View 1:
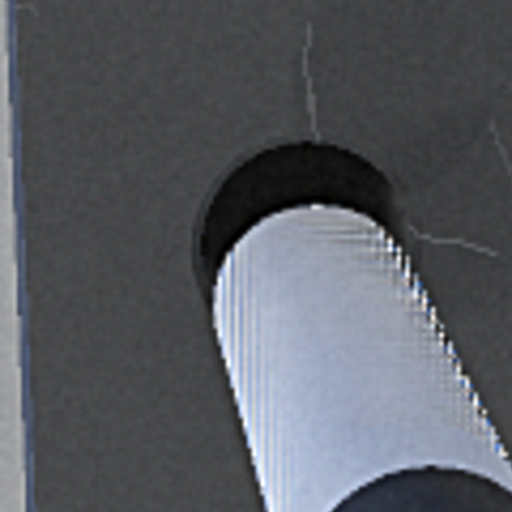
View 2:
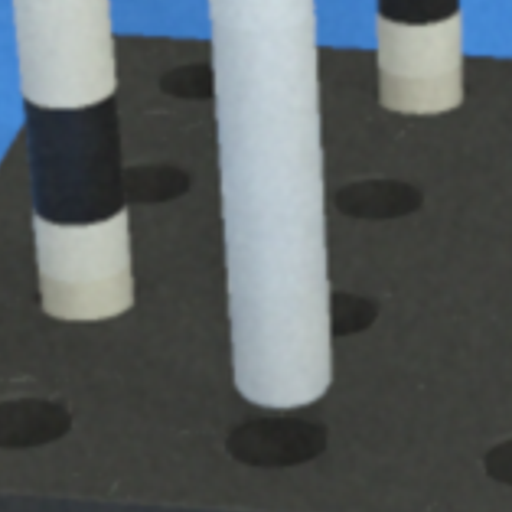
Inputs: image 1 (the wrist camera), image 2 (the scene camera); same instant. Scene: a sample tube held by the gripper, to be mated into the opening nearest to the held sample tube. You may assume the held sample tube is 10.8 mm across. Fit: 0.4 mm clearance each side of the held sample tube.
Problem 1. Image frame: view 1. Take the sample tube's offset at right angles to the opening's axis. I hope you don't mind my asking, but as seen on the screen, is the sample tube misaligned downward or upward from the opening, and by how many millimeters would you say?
Downward, 1.3 mm
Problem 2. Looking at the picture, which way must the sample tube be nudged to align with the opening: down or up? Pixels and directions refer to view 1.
Up
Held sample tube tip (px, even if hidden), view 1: (314, 302)
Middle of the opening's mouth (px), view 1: (307, 248)
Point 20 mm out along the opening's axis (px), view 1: (342, 334)
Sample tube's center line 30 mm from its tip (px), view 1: (372, 449)
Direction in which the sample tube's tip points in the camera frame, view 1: [-0.13, -0.32, 0.94]
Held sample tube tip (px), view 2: (283, 385)
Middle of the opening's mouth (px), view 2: (275, 438)
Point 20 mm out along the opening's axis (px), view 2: (266, 282)
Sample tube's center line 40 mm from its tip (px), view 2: (264, 56)
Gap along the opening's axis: 7.2 mm
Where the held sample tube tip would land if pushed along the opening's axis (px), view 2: (286, 440)
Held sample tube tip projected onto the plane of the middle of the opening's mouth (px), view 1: (303, 272)
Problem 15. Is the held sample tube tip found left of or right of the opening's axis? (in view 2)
Right
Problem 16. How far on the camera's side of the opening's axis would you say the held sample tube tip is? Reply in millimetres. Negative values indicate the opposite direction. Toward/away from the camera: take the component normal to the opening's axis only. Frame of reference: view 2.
0.6
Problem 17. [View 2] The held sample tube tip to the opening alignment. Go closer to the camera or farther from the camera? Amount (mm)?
Farther, 0.6 mm
